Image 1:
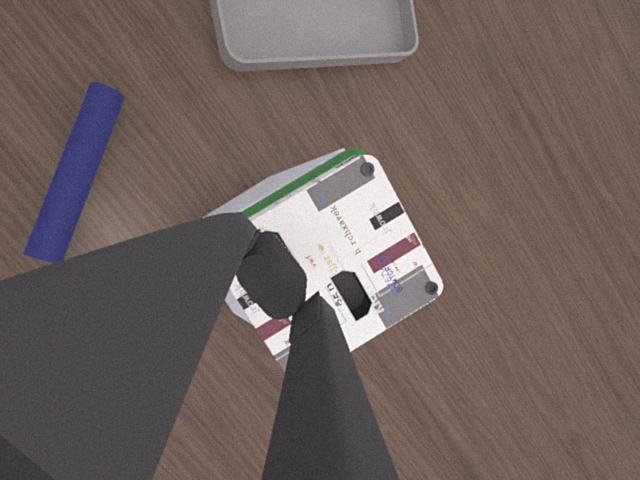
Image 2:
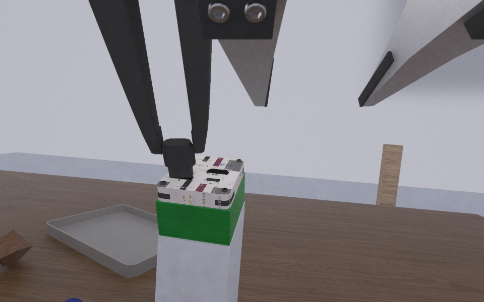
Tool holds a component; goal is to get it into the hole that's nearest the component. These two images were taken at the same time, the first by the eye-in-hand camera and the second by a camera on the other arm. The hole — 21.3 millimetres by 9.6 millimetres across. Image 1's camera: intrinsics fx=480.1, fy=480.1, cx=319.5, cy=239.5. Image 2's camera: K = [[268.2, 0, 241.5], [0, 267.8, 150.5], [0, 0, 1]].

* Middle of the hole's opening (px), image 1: (277, 255)
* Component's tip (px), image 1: (277, 255)
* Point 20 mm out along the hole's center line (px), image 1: (281, 266)
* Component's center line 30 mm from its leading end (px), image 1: (269, 282)
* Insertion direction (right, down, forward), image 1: [-0.16, -0.16, 0.97]
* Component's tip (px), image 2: (182, 174)
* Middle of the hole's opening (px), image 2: (182, 176)
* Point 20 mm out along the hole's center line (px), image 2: (181, 156)
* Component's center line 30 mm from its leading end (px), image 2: (177, 146)
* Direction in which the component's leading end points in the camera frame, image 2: [0.01, 0.85, 0.53]
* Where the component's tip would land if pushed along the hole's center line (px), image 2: (182, 176)
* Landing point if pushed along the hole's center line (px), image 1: (277, 255)

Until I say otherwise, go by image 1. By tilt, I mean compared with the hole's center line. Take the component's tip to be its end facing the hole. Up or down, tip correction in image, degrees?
Down 5°

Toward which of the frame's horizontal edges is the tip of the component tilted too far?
Toward the top edge

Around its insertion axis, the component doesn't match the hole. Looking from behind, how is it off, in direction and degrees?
Counter-clockwise by 9°

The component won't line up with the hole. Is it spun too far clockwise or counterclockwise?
It's spun 9° too far counterclockwise.

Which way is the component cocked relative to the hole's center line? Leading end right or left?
Right

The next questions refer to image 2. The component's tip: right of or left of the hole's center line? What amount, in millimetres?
0.0 mm
